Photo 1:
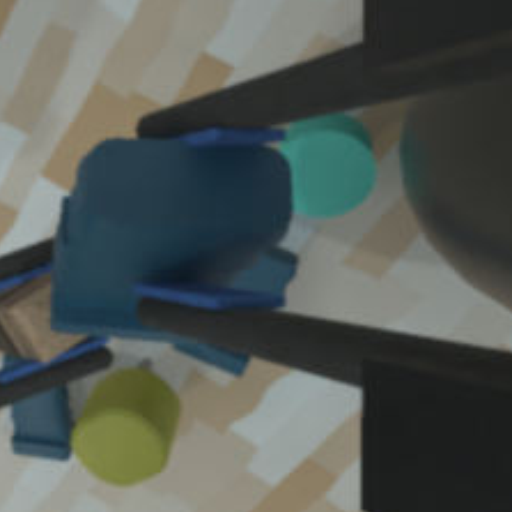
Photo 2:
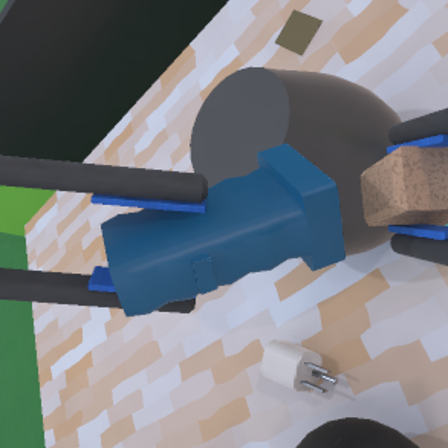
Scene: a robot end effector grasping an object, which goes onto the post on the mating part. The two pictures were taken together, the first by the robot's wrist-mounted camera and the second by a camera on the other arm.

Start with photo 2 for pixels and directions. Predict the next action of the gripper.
Swing the object's rear end 17° toward the top of the picture and 3° further from the camera, pivoting on its leading end. Turn it 38° anticlockwise, as seen from its rear end. Shift the object 2.2 mm toward the top of the picture and 10.3 mm nearer to the camera. Then slide it straight on.
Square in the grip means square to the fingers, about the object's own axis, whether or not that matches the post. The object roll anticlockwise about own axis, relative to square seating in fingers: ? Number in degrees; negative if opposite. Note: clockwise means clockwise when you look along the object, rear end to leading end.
-5
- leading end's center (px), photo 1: (123, 287)
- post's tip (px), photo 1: (69, 310)
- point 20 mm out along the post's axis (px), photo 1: (94, 311)
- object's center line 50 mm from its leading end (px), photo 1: (172, 208)
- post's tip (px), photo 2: (376, 189)
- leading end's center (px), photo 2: (314, 198)
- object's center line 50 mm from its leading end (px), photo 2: (150, 254)
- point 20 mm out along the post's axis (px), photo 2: (304, 190)
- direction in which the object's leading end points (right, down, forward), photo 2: [0.94, -0.32, 0.13]
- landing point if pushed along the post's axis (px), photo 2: (362, 197)
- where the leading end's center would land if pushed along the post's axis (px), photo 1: (104, 288)
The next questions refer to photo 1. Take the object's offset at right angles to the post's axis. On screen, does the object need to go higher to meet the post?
No
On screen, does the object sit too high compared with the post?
Yes
